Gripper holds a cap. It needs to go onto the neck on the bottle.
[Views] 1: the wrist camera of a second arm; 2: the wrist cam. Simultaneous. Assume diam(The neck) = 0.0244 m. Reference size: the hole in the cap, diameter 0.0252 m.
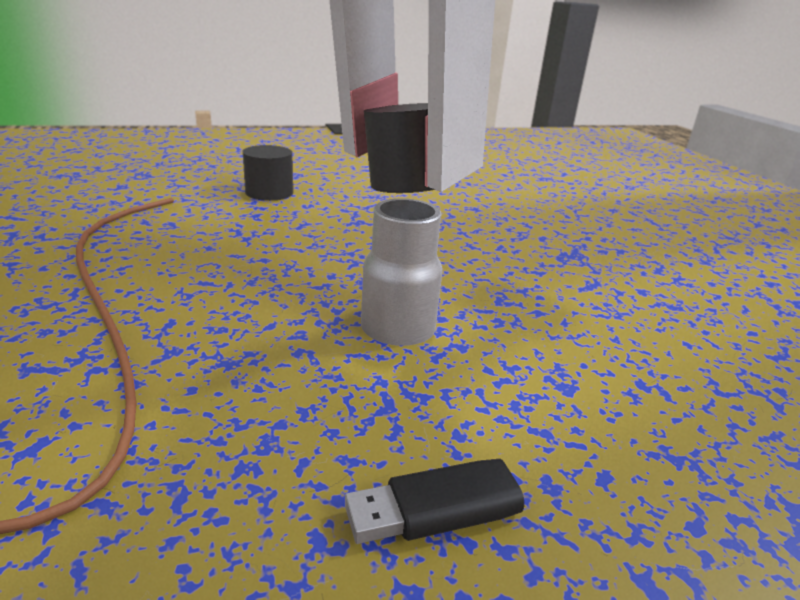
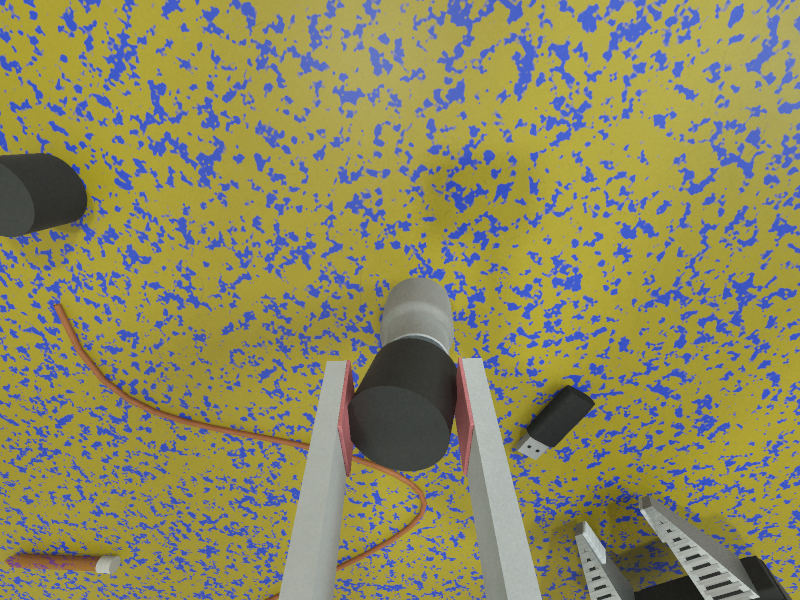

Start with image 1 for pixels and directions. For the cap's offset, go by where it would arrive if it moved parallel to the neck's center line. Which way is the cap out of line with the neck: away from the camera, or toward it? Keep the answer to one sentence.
It is out of line away from the camera.
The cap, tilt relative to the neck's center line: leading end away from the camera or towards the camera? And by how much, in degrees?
towards, 5.9 degrees
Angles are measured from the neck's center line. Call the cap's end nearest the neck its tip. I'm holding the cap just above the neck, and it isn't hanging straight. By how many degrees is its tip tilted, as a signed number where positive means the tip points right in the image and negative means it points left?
8.4°
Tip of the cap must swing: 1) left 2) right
1
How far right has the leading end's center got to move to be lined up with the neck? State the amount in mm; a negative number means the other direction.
-0.8
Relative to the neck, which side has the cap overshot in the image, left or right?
Right
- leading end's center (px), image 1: [412, 183]
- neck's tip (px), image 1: [407, 209]
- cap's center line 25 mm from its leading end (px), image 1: [407, 109]
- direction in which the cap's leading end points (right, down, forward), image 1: [0.07, 0.92, 0.39]
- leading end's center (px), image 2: [414, 376]
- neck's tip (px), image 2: [415, 364]
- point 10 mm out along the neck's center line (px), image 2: [414, 381]
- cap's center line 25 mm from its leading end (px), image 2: [396, 429]
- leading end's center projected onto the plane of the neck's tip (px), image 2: [415, 361]
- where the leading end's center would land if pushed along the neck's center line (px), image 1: [410, 208]
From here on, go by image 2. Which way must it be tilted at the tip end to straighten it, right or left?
left
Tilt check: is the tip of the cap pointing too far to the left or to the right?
right
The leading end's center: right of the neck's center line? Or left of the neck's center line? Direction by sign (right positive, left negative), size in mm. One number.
0.0
